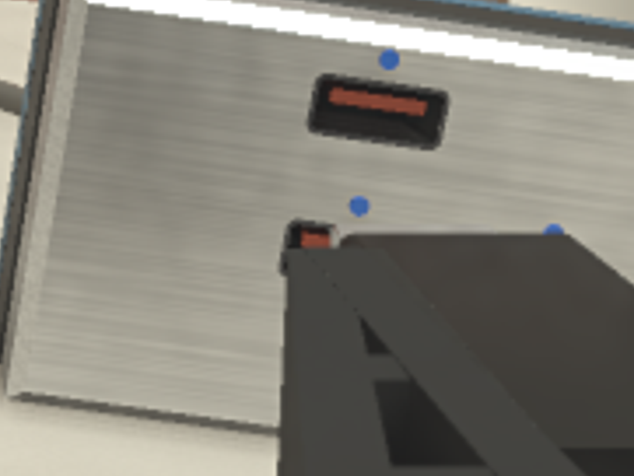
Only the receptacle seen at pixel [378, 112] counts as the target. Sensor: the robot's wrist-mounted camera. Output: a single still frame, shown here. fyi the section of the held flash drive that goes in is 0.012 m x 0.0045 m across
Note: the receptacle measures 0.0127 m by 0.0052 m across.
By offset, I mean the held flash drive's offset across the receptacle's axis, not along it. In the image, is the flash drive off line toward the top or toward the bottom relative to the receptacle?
Toward the bottom
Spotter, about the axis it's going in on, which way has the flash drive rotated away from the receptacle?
Counterclockwise
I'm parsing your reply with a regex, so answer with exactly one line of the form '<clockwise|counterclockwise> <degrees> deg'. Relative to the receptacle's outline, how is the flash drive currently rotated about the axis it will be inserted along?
counterclockwise 8 deg
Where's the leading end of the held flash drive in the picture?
[409, 252]
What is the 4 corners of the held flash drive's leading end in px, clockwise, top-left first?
[330, 223], [491, 223], [486, 281], [327, 281]
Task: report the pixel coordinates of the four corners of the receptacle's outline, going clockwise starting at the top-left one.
[320, 77], [445, 95], [434, 146], [310, 128]
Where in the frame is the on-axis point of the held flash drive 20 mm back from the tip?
[484, 335]
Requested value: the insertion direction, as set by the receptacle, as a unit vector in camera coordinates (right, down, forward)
[0.00, -0.24, 0.97]
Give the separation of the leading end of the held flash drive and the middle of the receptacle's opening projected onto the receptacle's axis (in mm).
47.8 mm
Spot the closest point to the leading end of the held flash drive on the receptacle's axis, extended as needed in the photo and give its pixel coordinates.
[523, 236]
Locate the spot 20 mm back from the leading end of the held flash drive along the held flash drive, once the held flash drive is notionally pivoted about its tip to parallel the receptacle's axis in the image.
[484, 335]
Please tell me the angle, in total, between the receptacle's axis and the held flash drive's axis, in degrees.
0 degrees
